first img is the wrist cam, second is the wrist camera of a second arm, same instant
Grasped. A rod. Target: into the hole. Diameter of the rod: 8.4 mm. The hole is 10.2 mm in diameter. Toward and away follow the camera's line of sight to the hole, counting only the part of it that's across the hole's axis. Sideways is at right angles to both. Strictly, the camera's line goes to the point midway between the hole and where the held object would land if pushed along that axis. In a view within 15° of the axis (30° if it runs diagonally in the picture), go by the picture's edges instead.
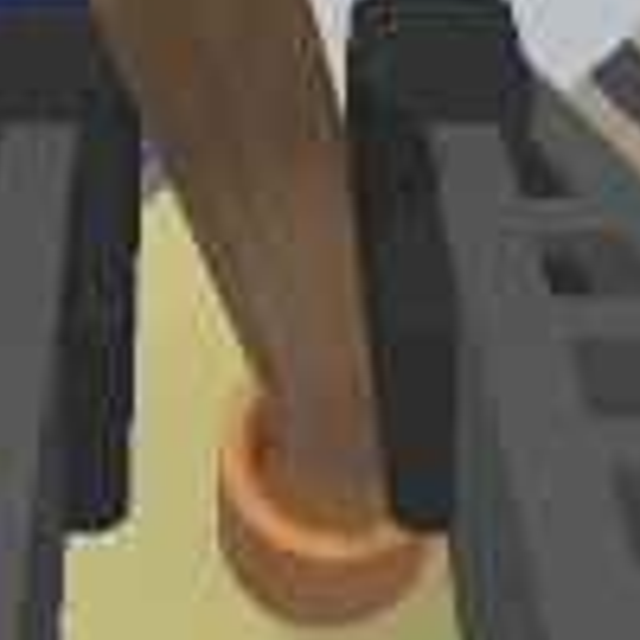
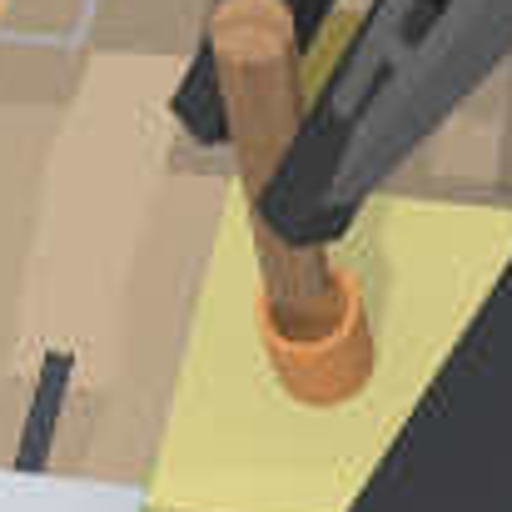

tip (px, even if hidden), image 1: (351, 413)
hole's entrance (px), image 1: (335, 444)
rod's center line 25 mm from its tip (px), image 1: (299, 270)
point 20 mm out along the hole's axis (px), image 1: (350, 336)
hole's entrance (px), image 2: (306, 304)
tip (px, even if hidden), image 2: (296, 279)
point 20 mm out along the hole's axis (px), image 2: (282, 234)
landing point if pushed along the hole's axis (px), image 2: (304, 301)
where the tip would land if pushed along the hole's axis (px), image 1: (346, 445)

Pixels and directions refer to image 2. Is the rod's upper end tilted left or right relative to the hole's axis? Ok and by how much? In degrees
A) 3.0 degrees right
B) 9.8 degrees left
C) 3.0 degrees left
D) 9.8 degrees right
A

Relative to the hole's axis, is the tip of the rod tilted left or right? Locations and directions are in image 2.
left

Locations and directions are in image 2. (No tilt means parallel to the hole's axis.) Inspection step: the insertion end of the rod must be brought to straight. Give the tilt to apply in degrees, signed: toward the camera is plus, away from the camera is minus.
7.9°

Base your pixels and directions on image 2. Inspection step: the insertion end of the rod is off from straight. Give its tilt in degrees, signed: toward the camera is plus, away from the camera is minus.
-7.9°

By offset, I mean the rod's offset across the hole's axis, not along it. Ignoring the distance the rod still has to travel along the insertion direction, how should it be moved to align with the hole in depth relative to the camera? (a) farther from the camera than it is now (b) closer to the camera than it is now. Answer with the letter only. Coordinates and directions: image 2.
b

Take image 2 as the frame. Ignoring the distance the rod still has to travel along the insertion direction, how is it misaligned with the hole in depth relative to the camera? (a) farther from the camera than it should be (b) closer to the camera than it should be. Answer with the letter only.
a
